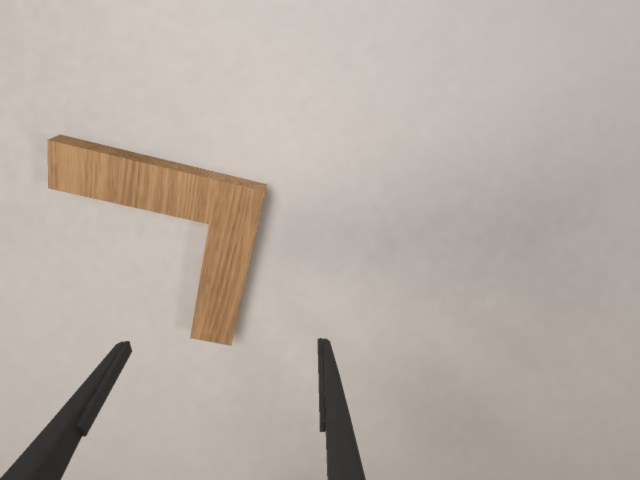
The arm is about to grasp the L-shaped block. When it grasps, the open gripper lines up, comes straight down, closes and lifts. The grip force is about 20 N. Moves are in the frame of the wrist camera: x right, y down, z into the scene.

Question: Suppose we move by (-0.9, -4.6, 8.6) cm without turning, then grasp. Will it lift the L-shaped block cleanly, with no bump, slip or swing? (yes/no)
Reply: yes

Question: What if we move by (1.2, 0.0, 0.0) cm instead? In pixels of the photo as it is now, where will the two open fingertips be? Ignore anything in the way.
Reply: (164, 345) and (350, 343)

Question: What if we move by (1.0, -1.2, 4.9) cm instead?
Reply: (197, 294) and (338, 293)
